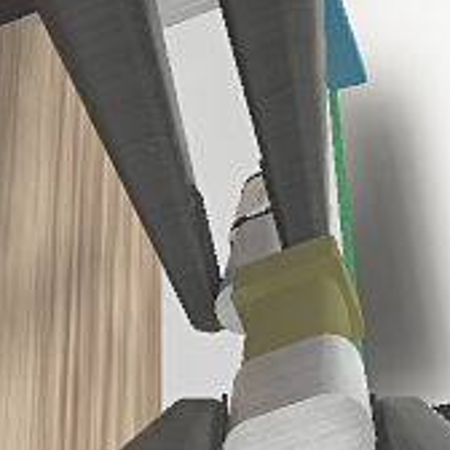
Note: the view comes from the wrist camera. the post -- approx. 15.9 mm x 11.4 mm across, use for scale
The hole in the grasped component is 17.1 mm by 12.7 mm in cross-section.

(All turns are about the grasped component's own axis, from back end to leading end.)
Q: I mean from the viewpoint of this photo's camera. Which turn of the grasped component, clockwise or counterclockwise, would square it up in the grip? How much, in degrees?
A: Clockwise, 20 degrees
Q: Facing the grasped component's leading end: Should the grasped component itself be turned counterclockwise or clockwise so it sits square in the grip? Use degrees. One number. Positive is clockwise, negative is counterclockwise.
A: -20
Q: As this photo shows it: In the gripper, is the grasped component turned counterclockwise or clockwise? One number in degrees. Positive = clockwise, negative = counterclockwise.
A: -20
